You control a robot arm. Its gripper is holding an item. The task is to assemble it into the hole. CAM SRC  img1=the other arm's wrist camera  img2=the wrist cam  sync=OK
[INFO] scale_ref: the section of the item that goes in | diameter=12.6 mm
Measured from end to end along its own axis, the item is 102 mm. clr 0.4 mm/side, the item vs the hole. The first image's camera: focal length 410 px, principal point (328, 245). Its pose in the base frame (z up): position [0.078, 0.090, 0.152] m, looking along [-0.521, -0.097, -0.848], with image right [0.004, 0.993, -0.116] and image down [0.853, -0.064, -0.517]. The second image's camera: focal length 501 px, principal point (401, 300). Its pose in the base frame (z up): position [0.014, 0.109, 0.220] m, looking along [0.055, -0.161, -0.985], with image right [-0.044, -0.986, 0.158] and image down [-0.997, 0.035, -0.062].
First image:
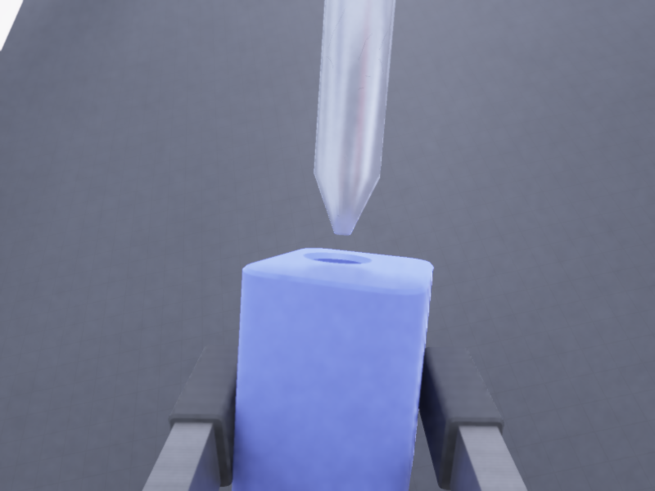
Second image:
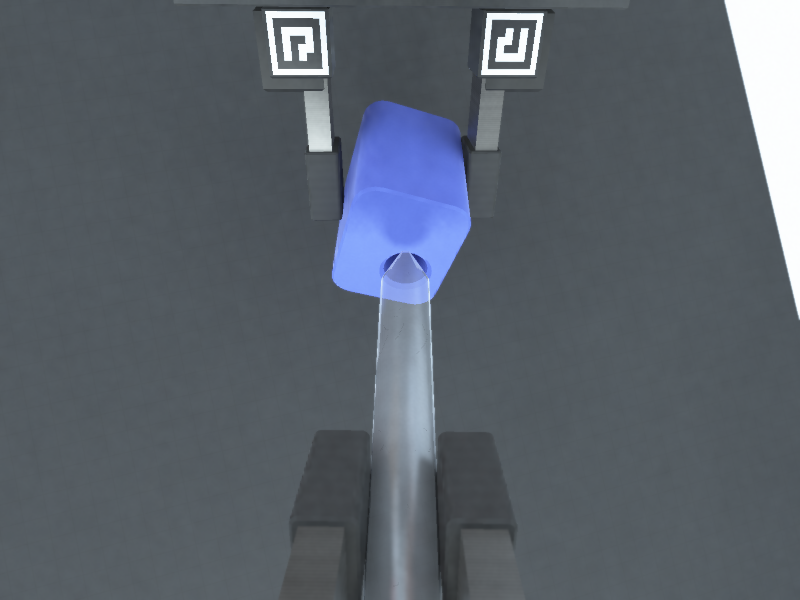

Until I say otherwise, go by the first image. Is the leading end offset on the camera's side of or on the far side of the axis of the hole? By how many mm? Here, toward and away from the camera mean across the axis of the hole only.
camera's side, 13.4 mm
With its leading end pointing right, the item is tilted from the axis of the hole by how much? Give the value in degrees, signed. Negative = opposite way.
0
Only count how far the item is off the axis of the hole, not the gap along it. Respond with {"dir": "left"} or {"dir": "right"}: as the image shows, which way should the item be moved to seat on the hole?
{"dir": "left"}
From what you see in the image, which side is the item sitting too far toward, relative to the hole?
The right
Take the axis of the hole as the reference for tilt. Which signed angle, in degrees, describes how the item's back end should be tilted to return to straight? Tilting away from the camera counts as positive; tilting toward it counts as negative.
+2°
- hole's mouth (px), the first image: (337, 257)
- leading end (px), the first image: (342, 233)
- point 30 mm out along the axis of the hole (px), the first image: (347, 124)
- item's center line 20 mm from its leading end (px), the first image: (350, 128)
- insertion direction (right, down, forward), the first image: [-0.07, 0.99, 0.12]
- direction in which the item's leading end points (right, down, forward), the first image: [-0.07, 0.99, 0.15]
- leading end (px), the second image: (405, 254)
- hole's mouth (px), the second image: (405, 271)
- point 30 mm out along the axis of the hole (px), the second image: (404, 352)
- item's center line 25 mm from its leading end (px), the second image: (404, 323)
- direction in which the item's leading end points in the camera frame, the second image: [0.01, -0.73, 0.69]
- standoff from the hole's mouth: 6.7 mm
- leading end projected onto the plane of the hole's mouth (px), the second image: (405, 238)
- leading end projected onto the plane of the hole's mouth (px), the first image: (339, 267)
